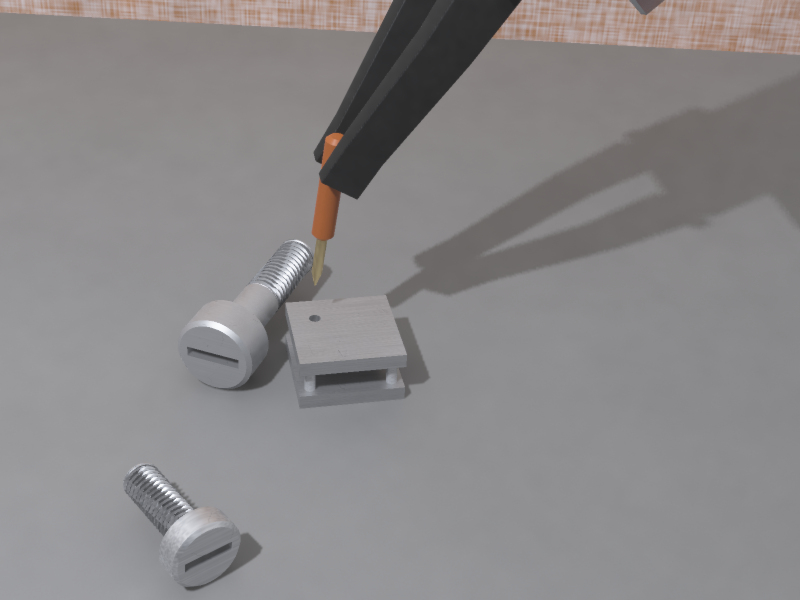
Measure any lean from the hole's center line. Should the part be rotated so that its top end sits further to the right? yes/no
no

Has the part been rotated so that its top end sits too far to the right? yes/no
yes
